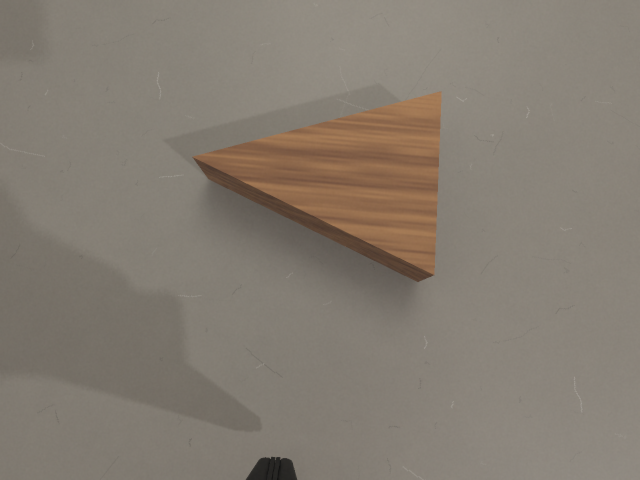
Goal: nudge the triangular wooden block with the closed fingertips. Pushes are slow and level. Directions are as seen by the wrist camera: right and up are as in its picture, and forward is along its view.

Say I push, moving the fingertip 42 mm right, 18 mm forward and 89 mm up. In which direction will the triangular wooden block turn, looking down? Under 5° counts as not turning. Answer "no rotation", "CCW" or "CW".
CCW
